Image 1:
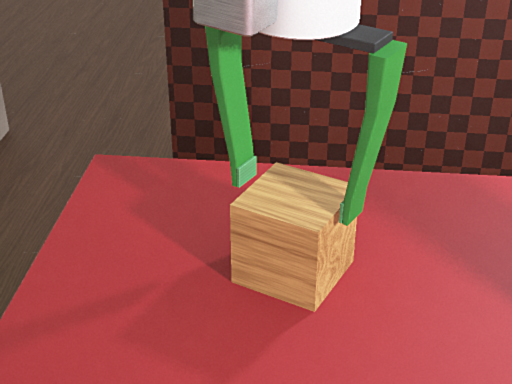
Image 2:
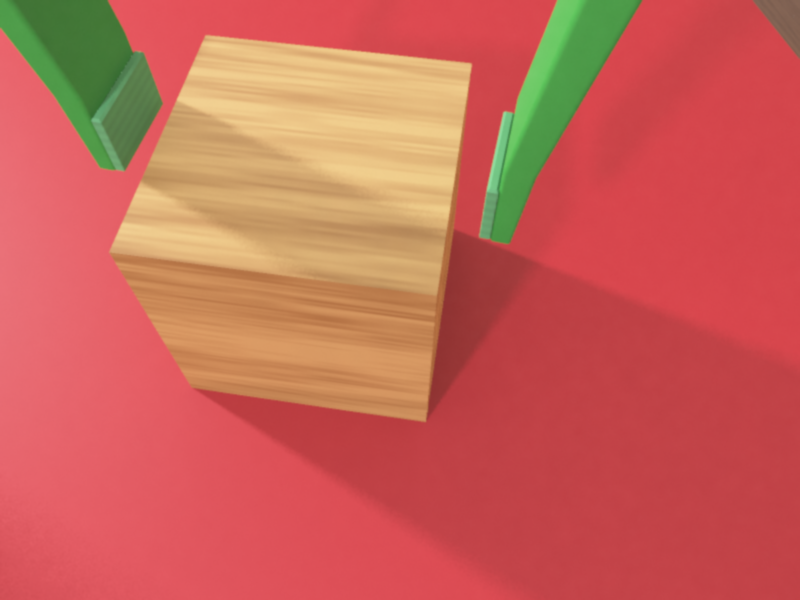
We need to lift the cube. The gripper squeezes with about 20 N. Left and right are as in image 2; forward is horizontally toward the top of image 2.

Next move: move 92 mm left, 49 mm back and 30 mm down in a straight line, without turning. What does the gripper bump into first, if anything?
The cube
